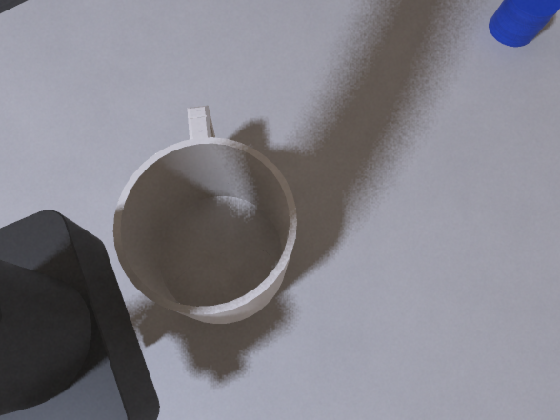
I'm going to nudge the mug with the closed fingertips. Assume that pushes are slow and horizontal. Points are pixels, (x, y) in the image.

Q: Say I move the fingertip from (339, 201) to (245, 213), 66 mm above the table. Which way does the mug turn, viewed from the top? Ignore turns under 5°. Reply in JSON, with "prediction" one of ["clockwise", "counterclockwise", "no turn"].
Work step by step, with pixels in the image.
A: In the image, it goes mostly left.
The center of mass is at (214, 233). Projected to the push's height, it's at (208, 217).
The push's line passes through the center of mass.
Pushing left, through the center of mass, slides it with almost no turn.
Answer: {"prediction": "no turn"}
